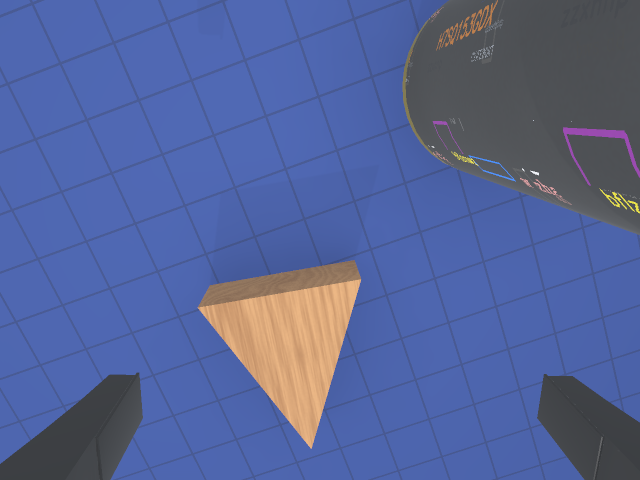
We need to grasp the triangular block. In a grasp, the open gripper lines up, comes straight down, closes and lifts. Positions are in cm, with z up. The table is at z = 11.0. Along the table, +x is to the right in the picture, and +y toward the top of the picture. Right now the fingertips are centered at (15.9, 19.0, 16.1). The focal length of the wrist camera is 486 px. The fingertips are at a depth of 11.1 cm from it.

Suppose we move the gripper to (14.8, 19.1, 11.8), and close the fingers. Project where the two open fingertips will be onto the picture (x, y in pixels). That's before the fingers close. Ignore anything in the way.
(148, 313) and (439, 316)

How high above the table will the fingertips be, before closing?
0.8 cm

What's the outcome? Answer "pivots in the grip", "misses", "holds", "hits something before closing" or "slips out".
holds

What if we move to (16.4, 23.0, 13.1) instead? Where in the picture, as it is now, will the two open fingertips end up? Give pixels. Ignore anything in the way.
(182, 193) and (520, 199)

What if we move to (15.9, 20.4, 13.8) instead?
(165, 295) and (505, 298)
